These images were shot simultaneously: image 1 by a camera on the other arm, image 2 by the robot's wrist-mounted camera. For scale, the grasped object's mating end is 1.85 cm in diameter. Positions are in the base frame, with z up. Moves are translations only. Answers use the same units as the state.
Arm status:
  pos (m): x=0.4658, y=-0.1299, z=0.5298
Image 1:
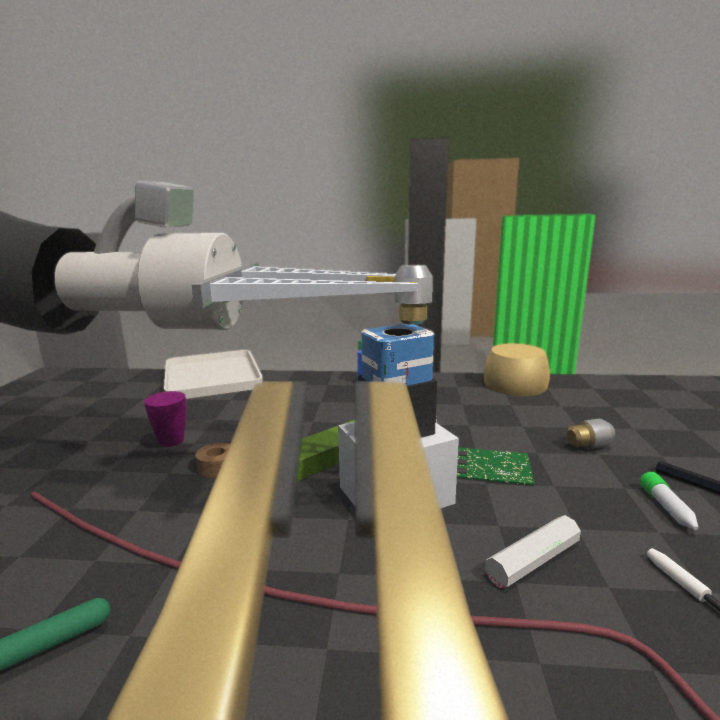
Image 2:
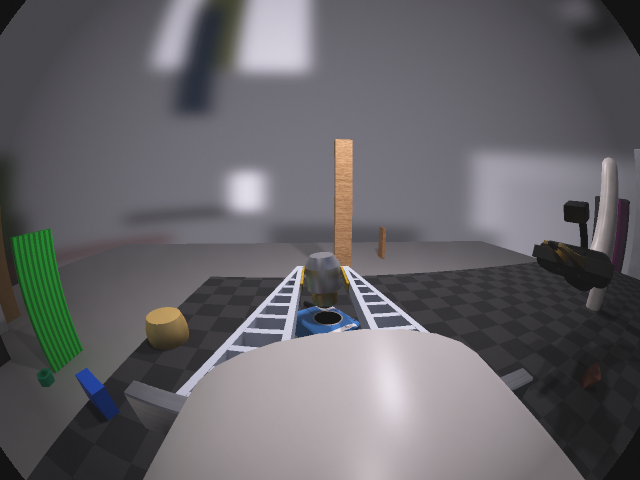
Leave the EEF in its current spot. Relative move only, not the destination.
x=0.0000, y=0.0000, z=0.0000
